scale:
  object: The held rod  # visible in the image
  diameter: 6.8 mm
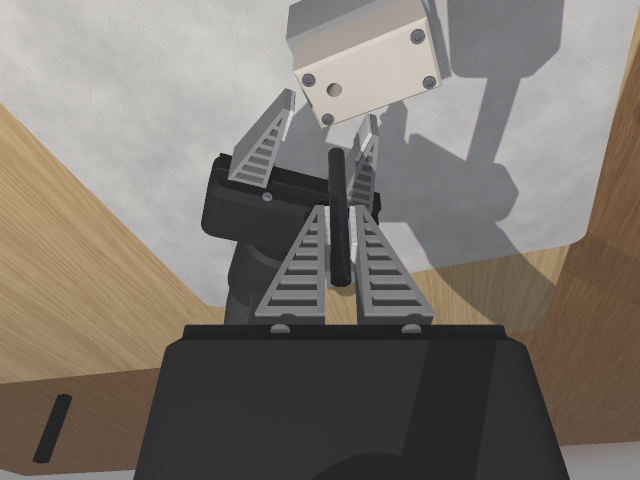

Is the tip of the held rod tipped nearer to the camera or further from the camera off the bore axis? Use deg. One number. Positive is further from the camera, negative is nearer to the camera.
-1
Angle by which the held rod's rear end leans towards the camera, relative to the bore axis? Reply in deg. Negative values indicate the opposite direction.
-1
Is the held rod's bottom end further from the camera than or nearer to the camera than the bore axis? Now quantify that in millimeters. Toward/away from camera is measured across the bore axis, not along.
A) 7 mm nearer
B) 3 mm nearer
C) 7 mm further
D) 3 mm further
D
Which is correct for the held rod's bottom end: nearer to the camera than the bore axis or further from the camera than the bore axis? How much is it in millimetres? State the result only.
further, 3 mm
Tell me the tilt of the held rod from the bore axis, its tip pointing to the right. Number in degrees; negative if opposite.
0
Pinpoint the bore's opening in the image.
(334, 90)
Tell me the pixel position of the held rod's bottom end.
(336, 154)
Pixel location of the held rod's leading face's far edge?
(336, 160)
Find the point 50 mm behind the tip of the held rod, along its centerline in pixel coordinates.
(339, 250)
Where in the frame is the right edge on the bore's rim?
(342, 89)
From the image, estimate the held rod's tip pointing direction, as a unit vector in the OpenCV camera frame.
[0.00, -0.78, 0.63]
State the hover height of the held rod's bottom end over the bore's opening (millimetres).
44 mm
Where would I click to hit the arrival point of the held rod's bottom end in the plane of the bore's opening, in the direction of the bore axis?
(334, 94)
